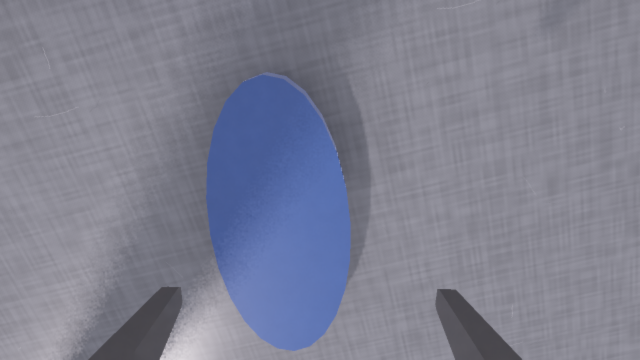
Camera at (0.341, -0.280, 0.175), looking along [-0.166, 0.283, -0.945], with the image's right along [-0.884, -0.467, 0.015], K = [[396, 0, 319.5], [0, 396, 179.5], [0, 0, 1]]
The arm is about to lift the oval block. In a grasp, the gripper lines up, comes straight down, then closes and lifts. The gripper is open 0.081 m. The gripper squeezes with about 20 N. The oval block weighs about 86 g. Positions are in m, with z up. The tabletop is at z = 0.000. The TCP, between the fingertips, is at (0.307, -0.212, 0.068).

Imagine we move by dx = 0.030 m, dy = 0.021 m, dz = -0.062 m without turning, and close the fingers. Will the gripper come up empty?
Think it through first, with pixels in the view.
Open fingertips: (147, 224) and (320, 226)
Their height above the table: 0.006 m
Way in: a finger hits the oval block at (330, 228).
Answer: Yes
